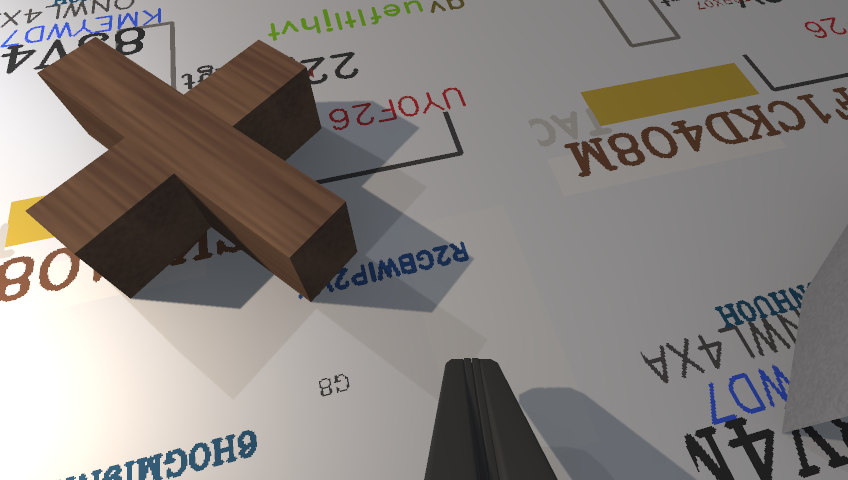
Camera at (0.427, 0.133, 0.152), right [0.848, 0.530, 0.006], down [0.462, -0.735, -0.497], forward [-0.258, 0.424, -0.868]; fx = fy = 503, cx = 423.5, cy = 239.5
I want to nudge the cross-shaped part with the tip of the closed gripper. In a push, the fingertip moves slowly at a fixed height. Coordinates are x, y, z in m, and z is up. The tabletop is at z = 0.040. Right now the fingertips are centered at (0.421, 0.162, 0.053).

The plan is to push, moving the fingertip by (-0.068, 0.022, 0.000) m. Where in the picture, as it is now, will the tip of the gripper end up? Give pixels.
(277, 151)

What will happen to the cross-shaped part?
It slides, and turns counterclockwise by about 15° (seen from above).

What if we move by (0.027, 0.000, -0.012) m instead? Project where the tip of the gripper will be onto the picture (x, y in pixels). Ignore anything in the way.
(582, 451)

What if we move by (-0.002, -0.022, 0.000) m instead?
(405, 461)

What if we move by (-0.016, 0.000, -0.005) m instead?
(405, 333)
